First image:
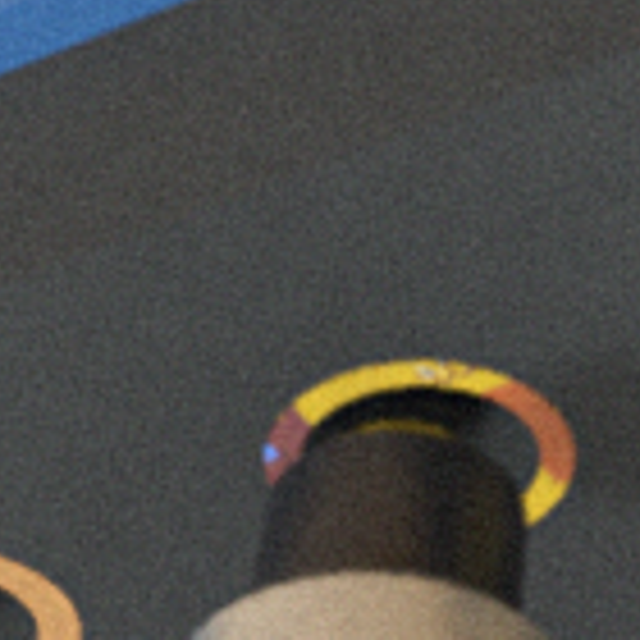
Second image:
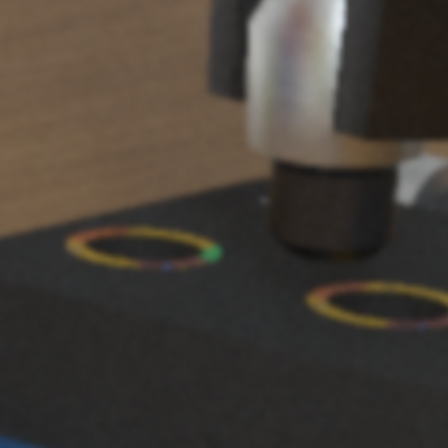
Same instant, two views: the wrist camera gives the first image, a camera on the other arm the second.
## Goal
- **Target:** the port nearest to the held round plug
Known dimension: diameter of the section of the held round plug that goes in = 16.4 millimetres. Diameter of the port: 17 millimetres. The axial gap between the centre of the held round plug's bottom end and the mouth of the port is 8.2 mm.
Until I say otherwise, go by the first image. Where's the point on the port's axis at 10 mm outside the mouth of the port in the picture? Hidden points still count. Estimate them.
[411, 601]
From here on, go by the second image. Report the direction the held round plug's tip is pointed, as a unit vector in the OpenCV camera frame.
[-0.06, 0.94, 0.35]
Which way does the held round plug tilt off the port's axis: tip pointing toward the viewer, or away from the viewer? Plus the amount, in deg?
Away, 3.3°
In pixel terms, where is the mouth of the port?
[389, 305]
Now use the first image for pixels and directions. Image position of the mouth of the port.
[420, 461]
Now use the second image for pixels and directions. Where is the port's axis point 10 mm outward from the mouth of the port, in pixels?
[395, 231]
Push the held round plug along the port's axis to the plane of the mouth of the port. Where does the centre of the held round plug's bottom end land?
[325, 311]
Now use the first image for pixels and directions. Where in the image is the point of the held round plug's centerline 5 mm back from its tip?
[392, 555]
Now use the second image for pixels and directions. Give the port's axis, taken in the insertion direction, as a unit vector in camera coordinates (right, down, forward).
[-0.08, 0.95, 0.29]
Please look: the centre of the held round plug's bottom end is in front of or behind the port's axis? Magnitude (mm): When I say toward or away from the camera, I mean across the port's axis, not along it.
In front, 5.7 mm
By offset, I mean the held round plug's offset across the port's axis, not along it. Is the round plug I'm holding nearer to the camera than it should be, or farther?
It's nearer than it should be.
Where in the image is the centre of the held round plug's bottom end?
[330, 249]
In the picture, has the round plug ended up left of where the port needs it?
Yes
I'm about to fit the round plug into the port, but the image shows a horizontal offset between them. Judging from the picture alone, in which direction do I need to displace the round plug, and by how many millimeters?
Right, 8.2 mm.
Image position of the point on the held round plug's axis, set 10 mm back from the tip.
[334, 174]
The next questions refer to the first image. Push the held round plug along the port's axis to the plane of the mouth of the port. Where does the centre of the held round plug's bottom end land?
[410, 369]
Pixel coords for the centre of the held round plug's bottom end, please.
[401, 482]
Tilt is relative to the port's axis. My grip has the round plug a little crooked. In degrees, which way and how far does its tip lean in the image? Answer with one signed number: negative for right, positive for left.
-2.4°
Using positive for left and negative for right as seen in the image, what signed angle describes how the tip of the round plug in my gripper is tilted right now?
-2.4°
